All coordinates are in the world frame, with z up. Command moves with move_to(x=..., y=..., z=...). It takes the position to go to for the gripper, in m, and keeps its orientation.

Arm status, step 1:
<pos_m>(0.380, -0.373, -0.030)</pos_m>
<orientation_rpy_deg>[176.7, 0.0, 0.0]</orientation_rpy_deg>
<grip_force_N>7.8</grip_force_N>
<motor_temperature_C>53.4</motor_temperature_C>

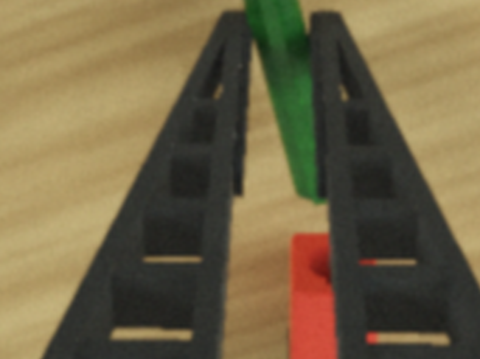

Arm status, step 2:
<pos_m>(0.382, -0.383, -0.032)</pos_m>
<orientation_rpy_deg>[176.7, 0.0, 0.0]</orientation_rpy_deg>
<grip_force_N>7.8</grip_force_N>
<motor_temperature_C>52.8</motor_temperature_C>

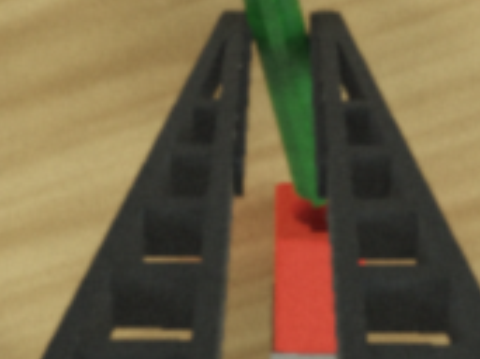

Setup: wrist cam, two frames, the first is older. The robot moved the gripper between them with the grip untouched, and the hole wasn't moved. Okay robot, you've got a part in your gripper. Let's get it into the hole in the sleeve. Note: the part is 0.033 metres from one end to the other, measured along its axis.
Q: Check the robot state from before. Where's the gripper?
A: (0.382, -0.383, -0.032)
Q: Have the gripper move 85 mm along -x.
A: move_to(x=0.297, y=-0.383, z=-0.032)
